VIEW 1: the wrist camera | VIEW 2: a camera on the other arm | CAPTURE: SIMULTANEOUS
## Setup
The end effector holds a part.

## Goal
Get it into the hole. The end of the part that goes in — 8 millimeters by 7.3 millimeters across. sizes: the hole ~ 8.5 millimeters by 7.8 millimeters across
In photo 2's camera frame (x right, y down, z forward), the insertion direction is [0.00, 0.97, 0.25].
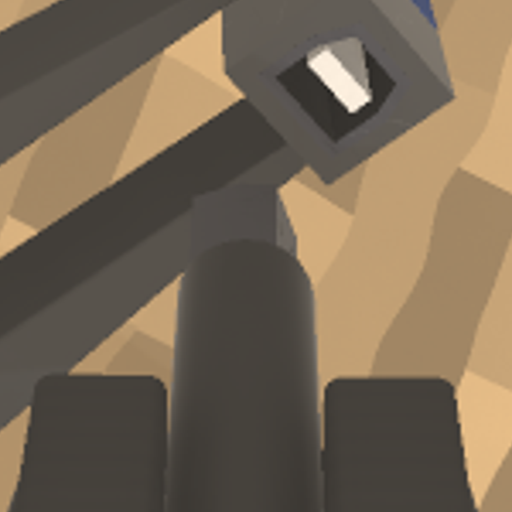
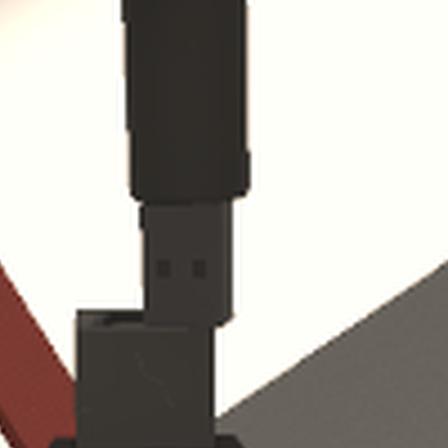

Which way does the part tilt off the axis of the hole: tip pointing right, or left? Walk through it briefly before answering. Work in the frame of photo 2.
Tip at (193, 321)
20 mm back along its center line: (187, 113)
If it were straight, that would be at (193, 113)
The difference has a component of 6.1 px left
At about 10.5 px/mm, that's 6.1 / 10.5 = 0.6 mm
Its tail end leans asin(0.6 / 20) = 2° that way, so its tip points right
Answer: right
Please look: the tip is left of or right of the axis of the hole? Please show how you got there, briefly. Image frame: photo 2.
Tip at (193, 321), hole at (142, 318)
Gap along the axis ≈ 1.8 mm
Pushed straight in, it lands at (193, 339)
Its miss has a component of 50.4 px right
Scale that way ≈ 9.55 px/mm
Offset = 50.4 / 9.55 = 5.3 mm
Answer: right
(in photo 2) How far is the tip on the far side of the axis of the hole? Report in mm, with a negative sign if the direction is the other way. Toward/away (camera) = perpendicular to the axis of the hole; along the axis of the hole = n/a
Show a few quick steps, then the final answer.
Photo 2: tip at (193, 321), hole at (142, 318)
Photo 1: tip at (247, 220), hole at (340, 85)
Let g be the gap along the axis, d the offset away from photo 2's camera, and s the offset to the right in photo 2
s ≈ 5.3 mm
In photo 2 it looks -0.3 mm out along the axis: 0.99 g + 0.15 d = -0.3
In photo 1 it looks -10.0 mm across the axis (right is positive): 0.89 d + 0.46 s = -10.0
Solving: g = 1.8 mm, d = -14.0 mm
Answer: -14.0
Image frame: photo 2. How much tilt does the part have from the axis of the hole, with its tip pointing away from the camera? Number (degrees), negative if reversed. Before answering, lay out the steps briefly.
If it were straight, the part would be seen about 81° from end-on
It's seen about 80° from end-on
Its tail end leans 81 - 80 = 1° closer to the camera, so its tip points farther from the camera
Answer: 1
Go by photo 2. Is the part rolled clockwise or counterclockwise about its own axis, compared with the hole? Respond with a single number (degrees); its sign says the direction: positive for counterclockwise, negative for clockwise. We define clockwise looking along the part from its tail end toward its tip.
-19
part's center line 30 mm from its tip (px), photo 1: (244, 426)
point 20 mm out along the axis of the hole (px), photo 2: (141, 130)
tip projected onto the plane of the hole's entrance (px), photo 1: (246, 210)
